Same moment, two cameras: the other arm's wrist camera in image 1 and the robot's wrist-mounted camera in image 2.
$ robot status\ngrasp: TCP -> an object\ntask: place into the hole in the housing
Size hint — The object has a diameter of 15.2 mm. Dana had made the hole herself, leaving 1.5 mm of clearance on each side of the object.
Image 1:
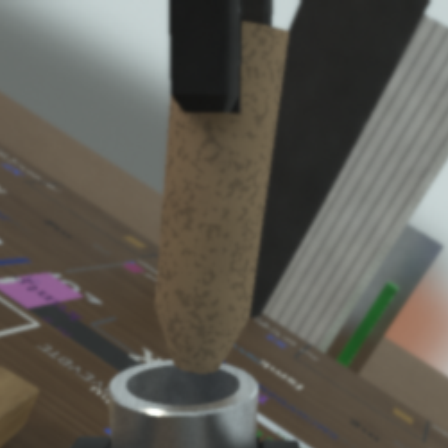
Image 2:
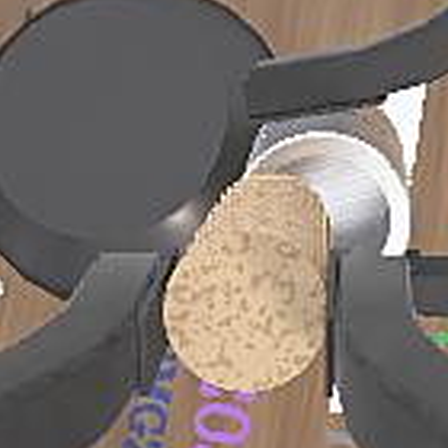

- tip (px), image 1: (196, 363)
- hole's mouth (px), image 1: (183, 383)
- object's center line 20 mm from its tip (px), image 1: (209, 243)
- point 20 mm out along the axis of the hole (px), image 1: (181, 256)
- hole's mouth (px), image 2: (322, 221)
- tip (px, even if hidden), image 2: (273, 220)
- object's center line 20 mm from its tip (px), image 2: (264, 250)
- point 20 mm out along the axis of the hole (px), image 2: (317, 269)
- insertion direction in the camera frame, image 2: [0.01, -0.28, 0.96]
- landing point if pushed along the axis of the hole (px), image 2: (274, 217)
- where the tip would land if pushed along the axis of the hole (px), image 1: (196, 370)
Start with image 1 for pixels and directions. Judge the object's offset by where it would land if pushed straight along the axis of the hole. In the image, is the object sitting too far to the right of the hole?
Yes
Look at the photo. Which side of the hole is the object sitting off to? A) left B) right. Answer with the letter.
B
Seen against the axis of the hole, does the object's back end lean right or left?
right
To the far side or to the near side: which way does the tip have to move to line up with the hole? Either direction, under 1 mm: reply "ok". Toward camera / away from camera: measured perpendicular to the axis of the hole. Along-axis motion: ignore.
near side
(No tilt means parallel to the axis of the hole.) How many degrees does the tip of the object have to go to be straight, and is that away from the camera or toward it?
3°, toward the camera
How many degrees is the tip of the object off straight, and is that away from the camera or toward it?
3°, away from the camera
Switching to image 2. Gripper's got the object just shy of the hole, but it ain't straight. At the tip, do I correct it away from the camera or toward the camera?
Toward
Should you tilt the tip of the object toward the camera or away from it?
toward
